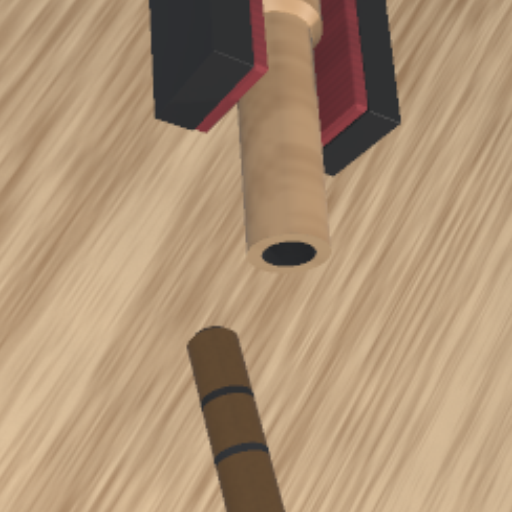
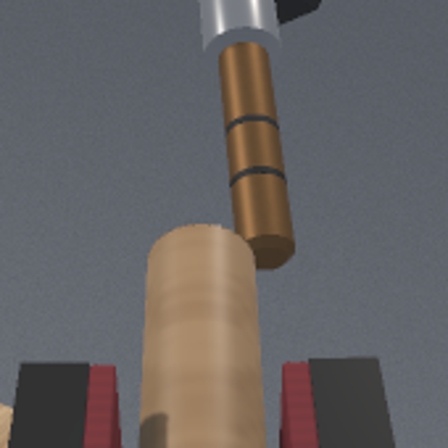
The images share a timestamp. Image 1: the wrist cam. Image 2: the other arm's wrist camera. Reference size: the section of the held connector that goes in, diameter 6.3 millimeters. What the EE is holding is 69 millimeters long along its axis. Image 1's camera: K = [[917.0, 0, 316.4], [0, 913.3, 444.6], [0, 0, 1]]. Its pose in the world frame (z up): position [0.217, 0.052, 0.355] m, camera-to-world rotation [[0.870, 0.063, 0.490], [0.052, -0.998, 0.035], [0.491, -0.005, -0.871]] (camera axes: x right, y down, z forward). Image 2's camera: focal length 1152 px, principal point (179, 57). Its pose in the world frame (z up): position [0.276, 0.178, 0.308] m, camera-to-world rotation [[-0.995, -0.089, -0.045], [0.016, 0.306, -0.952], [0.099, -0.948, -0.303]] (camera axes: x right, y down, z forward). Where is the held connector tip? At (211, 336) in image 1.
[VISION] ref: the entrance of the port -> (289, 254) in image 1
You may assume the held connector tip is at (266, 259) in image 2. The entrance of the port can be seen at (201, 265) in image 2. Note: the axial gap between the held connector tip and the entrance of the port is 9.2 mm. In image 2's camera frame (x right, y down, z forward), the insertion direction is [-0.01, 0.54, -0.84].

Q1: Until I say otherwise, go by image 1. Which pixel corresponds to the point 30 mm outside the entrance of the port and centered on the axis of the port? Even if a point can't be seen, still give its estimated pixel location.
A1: (307, 492)

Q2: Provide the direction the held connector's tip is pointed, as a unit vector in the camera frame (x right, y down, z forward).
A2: [-0.26, -0.88, 0.41]

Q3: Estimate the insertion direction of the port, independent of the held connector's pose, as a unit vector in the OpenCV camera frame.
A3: [-0.08, -0.96, 0.26]

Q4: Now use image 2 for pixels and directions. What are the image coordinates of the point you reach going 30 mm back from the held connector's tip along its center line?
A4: (242, 54)

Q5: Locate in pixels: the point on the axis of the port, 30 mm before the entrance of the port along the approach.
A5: (199, 88)

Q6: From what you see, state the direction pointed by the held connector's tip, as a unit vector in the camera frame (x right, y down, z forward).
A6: [0.05, 0.73, -0.69]

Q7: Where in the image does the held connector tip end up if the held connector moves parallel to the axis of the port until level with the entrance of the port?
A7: (271, 322)

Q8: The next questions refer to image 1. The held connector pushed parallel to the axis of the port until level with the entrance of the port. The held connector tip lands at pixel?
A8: (207, 267)

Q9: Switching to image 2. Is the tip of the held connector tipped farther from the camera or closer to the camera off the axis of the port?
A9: Farther

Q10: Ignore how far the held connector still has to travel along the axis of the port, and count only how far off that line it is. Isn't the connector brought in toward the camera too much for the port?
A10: No

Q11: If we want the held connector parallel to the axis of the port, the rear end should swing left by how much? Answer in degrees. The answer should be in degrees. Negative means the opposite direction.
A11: -2
